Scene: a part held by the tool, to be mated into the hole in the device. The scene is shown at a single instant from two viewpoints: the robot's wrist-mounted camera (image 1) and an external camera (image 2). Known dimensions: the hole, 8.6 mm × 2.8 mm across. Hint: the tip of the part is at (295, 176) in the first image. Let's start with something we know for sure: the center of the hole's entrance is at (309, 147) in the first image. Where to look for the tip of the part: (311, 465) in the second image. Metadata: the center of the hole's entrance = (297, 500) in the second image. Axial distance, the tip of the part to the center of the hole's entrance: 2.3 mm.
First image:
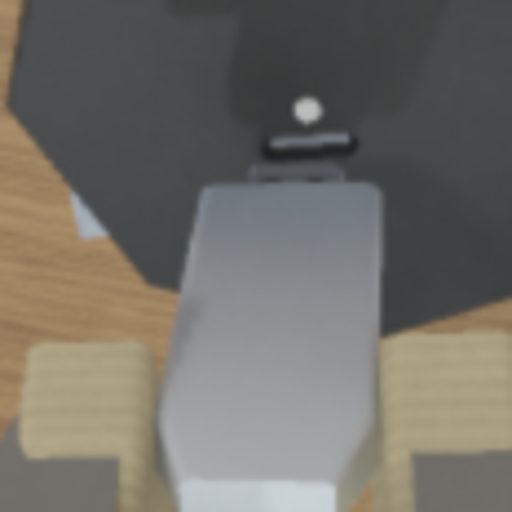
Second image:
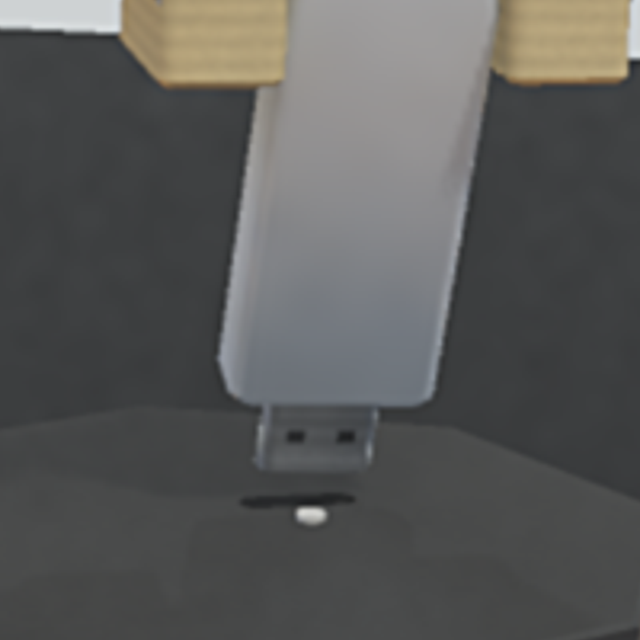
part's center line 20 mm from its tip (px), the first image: (281, 300)
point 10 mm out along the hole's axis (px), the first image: (309, 233)
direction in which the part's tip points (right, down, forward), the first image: [0.14, -0.69, 0.71]
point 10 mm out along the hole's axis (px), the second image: (301, 365)
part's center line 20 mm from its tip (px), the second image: (350, 224)
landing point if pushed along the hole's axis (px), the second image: (310, 495)
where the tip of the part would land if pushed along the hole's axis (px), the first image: (295, 157)

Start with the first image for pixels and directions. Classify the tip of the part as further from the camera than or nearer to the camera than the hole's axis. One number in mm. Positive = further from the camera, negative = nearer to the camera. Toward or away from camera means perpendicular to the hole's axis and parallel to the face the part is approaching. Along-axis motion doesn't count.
1.0

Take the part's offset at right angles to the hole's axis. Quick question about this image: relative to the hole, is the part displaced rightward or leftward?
It's displaced leftward.

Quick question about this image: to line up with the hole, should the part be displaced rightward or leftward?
It should be displaced rightward.

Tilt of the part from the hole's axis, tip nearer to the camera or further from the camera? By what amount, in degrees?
17° further

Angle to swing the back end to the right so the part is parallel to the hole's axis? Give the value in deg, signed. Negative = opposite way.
3

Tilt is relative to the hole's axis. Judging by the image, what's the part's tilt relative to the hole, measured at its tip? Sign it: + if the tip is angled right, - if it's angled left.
3°

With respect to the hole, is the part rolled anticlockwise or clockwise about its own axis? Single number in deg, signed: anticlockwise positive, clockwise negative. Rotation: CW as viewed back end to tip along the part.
-1
